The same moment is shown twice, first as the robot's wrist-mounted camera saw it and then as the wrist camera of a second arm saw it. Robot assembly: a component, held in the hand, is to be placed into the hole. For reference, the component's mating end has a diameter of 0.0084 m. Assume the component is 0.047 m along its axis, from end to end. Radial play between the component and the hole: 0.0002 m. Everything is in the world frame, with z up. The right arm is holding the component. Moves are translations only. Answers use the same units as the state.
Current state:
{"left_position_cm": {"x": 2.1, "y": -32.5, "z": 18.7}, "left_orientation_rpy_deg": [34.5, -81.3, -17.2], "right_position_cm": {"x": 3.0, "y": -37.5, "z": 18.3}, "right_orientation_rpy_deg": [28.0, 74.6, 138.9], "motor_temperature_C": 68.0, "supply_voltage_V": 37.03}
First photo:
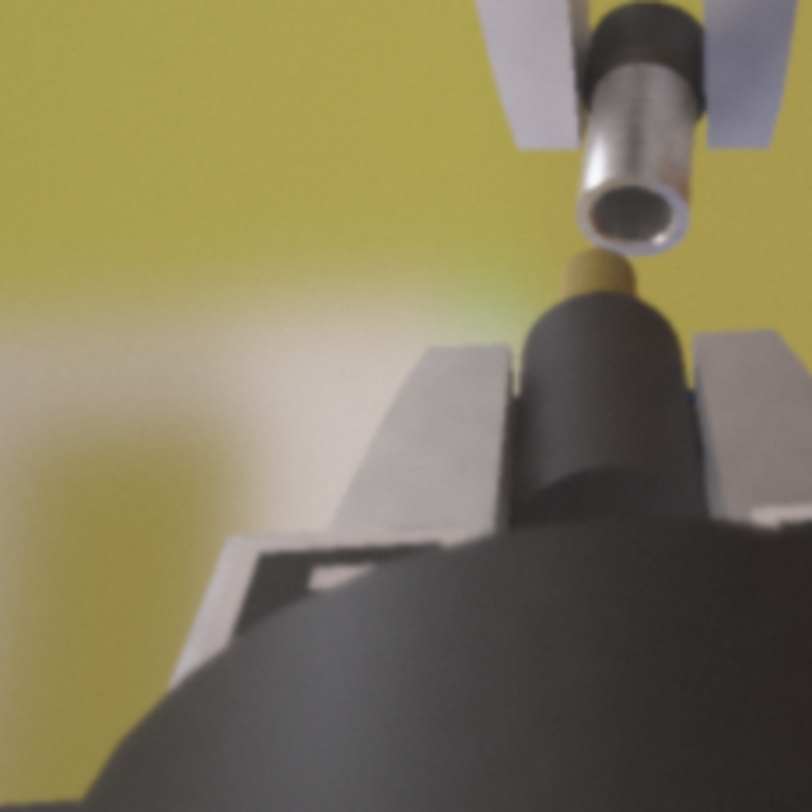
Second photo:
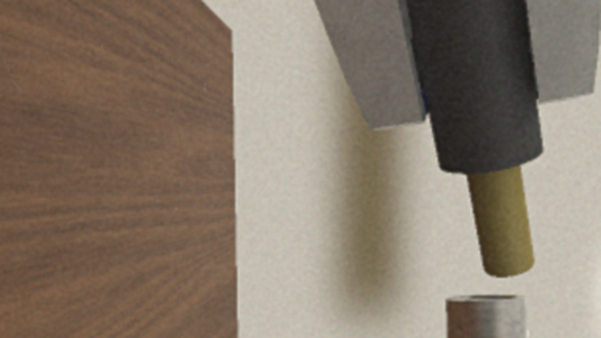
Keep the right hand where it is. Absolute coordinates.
{"x": 3.0, "y": -37.5, "z": 18.3}
